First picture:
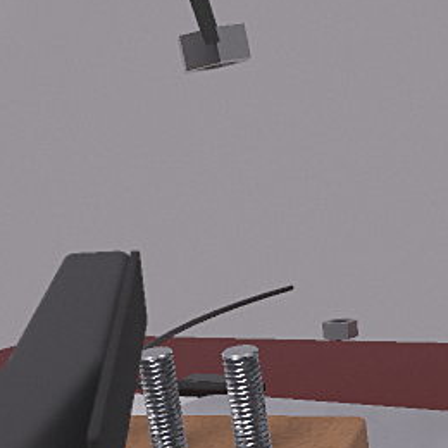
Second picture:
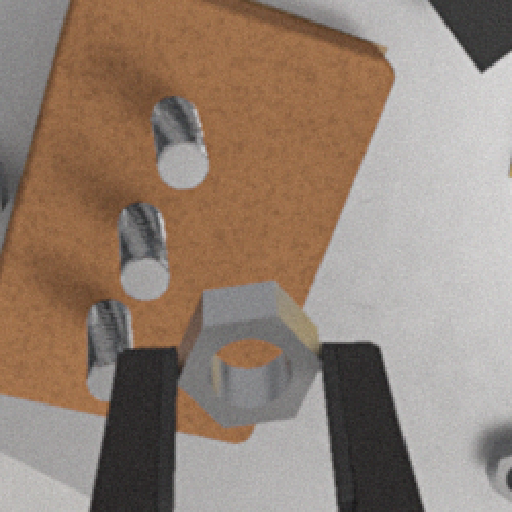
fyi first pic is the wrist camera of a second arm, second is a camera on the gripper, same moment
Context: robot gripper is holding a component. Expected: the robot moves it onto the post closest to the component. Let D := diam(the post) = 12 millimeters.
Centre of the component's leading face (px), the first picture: [217, 66]
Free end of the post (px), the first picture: [239, 350]
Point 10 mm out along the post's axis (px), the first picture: [235, 320]
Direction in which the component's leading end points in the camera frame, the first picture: [0.20, 0.98, 0.09]
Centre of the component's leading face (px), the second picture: [248, 335]
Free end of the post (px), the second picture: [183, 166]
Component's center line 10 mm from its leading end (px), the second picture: [249, 373]
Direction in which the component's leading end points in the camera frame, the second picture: [-0.05, -0.54, 0.84]
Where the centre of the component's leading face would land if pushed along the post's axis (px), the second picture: [201, 142]
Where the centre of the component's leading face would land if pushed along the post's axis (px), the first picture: [257, 352]
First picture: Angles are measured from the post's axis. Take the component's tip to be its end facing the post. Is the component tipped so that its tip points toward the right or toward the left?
Its tip points toward the right.
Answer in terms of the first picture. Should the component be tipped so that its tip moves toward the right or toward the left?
Its tip should move toward the left.
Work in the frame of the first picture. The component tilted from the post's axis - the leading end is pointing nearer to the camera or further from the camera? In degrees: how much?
6 degrees nearer
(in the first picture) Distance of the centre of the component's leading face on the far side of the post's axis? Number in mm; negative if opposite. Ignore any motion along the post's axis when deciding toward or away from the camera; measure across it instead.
-5
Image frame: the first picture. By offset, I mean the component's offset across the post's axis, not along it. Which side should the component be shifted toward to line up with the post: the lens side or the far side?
the far side
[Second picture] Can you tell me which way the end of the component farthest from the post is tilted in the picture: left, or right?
Left
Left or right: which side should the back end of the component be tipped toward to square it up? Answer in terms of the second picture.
Right
